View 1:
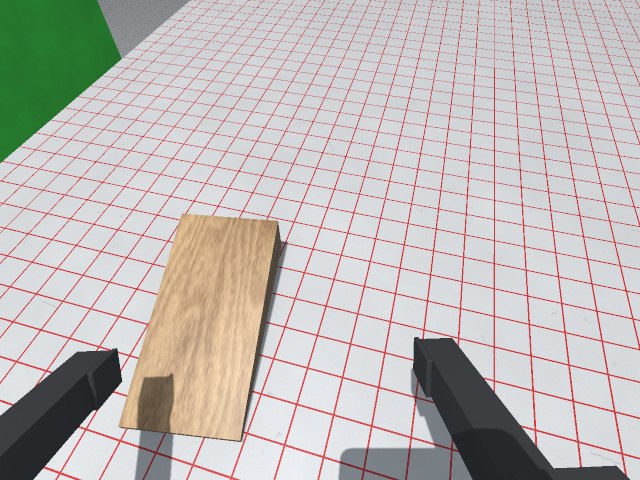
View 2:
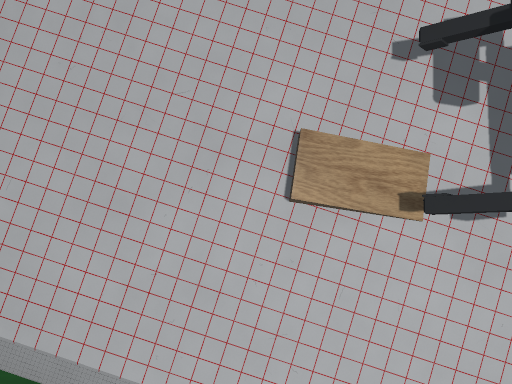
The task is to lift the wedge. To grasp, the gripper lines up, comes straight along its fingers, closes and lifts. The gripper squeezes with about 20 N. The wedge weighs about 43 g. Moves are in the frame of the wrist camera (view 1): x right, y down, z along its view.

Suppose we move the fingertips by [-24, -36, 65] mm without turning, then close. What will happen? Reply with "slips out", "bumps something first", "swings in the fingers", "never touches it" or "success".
success

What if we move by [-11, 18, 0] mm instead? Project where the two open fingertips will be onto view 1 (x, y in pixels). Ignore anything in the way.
[88, 415] and [381, 403]

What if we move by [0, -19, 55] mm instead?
[178, 291] and [387, 284]
